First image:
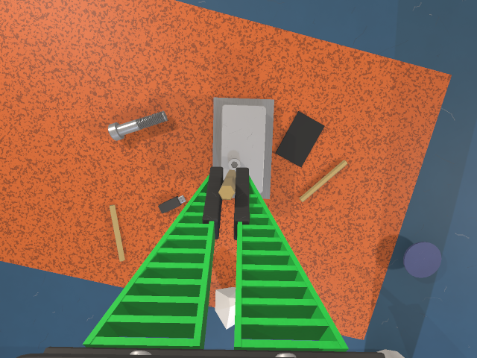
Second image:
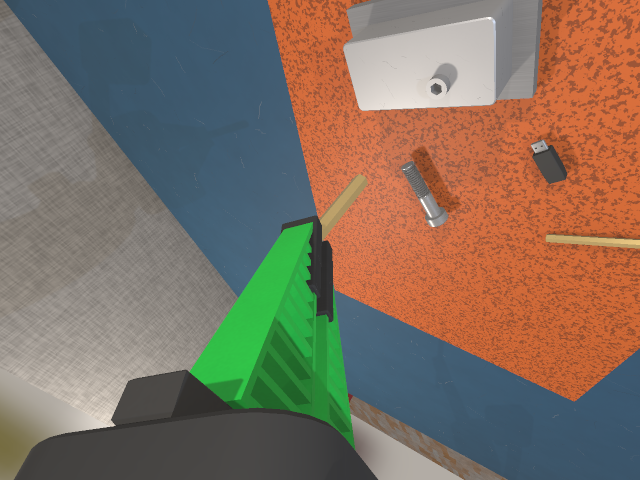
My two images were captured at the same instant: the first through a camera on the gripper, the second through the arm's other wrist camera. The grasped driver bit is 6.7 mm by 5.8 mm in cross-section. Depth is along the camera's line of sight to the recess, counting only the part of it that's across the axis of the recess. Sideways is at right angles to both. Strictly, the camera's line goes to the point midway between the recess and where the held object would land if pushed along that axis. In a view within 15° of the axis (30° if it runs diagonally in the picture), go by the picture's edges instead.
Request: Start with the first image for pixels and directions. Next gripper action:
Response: It's lined up and straight, so guide it straight in.
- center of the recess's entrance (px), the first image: [234, 164]
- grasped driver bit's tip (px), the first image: [231, 174]
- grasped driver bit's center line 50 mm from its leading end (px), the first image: [228, 185]
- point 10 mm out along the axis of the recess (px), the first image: [234, 165]
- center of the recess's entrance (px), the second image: [436, 89]
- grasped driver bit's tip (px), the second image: [361, 179]
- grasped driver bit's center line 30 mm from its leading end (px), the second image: [324, 225]
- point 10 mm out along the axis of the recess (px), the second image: [429, 97]
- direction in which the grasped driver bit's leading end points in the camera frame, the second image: [0.54, -0.68, 0.50]
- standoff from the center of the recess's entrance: 84.0 mm
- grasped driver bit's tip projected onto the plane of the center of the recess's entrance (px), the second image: [436, 89]
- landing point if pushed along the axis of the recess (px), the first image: [234, 164]
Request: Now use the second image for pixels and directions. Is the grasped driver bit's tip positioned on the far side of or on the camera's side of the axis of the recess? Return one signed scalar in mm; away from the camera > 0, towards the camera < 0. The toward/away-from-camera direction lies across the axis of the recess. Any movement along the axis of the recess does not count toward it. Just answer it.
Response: 0.0
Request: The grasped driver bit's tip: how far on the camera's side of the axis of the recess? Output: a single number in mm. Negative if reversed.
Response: 0.0
